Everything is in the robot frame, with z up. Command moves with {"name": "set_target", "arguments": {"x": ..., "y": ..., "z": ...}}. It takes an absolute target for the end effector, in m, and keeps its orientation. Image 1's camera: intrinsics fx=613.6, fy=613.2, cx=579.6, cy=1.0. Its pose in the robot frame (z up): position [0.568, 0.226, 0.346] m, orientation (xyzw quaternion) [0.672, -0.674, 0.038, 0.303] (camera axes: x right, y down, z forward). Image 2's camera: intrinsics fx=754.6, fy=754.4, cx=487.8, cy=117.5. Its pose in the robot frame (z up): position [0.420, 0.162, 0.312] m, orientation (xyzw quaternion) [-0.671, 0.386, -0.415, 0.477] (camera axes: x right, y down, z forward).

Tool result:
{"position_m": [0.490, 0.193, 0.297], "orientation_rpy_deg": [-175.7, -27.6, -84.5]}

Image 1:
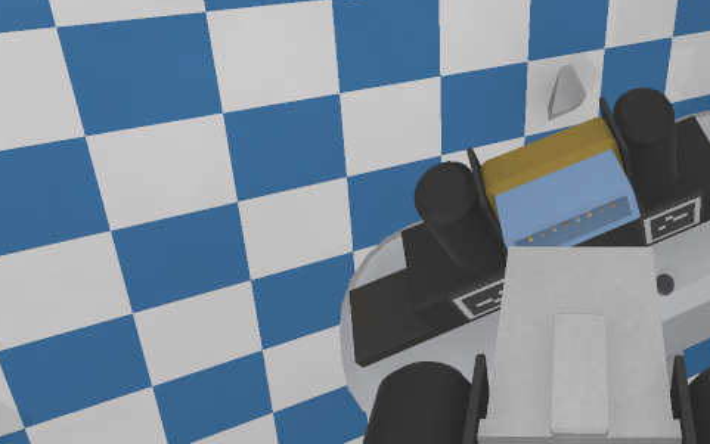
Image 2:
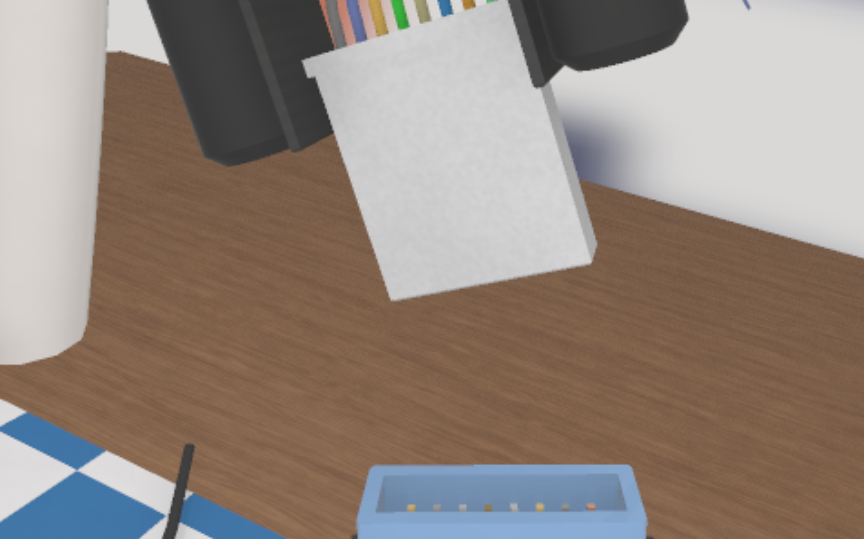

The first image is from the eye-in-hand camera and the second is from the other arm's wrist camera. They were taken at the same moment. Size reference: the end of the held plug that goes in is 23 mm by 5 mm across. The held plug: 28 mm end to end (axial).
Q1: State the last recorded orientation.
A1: [-175.7, -27.6, -84.5]
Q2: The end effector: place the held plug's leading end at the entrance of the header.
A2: {"name": "set_target", "arguments": {"x": 0.479, "y": 0.185, "z": 0.281}}
